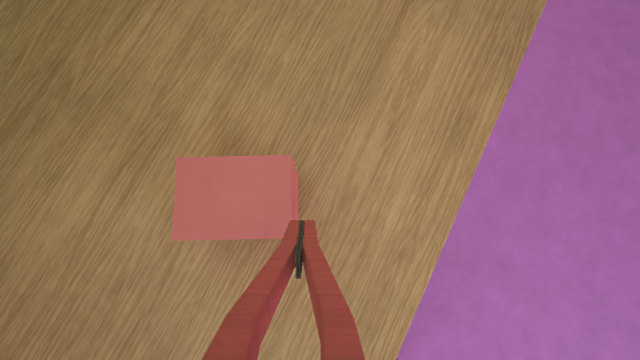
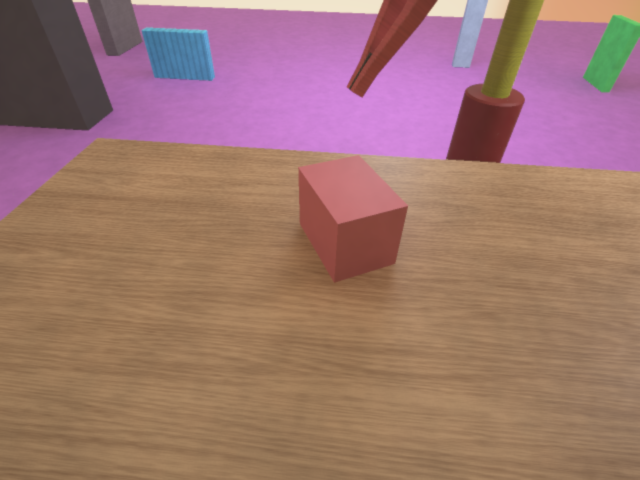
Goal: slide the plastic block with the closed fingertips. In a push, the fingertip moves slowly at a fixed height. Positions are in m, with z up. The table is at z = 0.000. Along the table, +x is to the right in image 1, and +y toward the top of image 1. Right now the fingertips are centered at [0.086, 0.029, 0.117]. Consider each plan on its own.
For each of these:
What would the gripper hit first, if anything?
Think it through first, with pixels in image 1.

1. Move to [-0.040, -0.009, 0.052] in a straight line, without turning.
Path of the gripper's tip: [302, 229] to [130, 286]
Height above the table: 0.117 m to 0.052 m
Nothing is in the way.
Answer: Nothing

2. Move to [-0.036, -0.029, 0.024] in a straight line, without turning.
Path of the gripper's tip: [302, 229] to [153, 306]
Height above the table: 0.117 m to 0.024 m
Nothing is in the way.
Answer: Nothing

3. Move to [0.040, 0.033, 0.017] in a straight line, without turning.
Path of the gripper's tip: [302, 229] to [255, 227]
Height above the table: 0.117 m to 0.017 m
After 0.057 m, a finger hits the plastic block at [265, 235].
Answer: The plastic block

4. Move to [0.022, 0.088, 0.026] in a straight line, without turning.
Path of the gripper's tip: [302, 229] to [234, 161]
Height above the table: 0.117 m to 0.026 m
After 0.070 m, a finger hits the plastic block at [249, 191].
Answer: The plastic block

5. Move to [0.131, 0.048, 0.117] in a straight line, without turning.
Path of the gripper's tip: [302, 229] to [387, 191]
Height above the table: 0.117 m to 0.117 m
Nothing is in the way.
Answer: Nothing
